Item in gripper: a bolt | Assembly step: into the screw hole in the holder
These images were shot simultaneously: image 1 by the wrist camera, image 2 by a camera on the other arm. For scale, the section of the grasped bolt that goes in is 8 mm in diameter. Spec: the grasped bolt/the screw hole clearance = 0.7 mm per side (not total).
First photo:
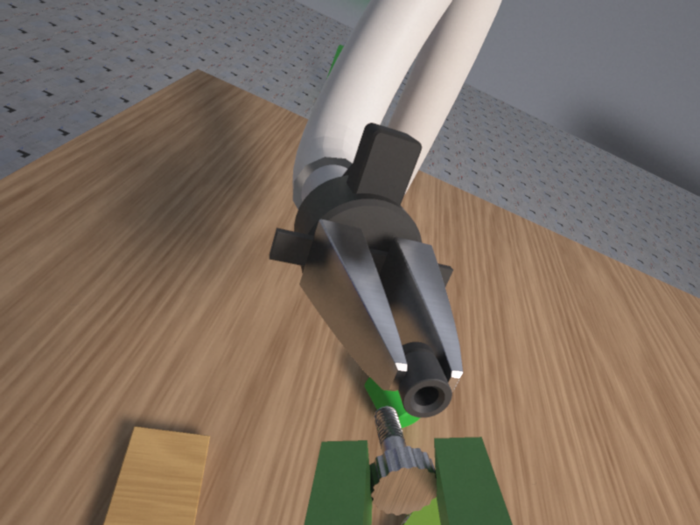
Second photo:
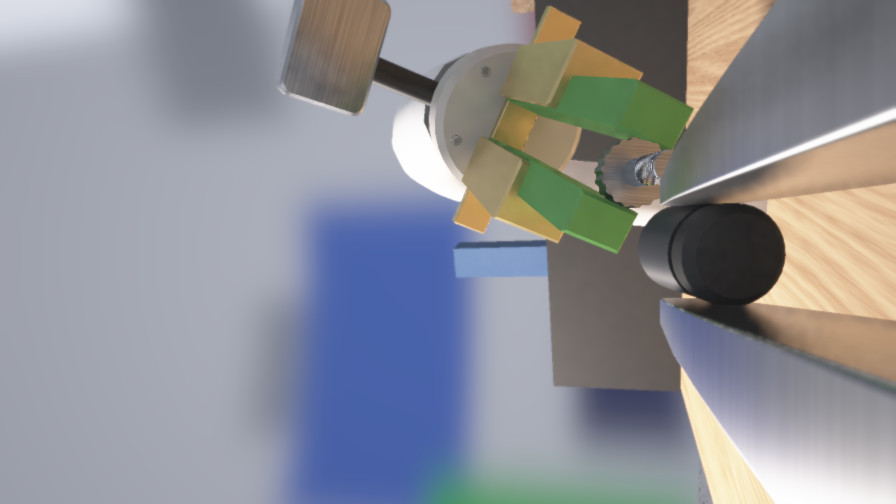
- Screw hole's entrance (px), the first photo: (427, 399)
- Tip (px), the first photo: (385, 415)
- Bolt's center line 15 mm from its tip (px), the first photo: (394, 451)
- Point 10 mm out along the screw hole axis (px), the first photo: (436, 420)
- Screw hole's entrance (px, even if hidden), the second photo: (679, 247)
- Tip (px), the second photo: (669, 165)
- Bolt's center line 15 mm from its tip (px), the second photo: (645, 170)
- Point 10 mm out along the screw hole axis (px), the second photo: (661, 244)
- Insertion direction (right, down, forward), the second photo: [0.00, 0.07, -1.00]
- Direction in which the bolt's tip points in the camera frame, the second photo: [0.01, 0.07, -1.00]
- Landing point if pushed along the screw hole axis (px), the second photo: (688, 162)
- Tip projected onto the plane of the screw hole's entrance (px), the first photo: (379, 394)
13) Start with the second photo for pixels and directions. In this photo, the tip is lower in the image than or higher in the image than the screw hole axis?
Higher
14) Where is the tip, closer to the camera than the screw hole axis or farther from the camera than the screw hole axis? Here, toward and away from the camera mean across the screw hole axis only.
Farther
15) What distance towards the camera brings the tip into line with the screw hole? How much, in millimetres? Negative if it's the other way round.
2
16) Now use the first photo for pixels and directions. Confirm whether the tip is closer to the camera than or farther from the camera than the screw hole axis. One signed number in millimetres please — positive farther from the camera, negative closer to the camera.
-9
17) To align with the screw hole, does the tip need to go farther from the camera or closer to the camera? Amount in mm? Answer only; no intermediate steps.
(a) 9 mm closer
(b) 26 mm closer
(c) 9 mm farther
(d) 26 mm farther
c
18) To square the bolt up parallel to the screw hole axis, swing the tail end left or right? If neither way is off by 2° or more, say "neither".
neither
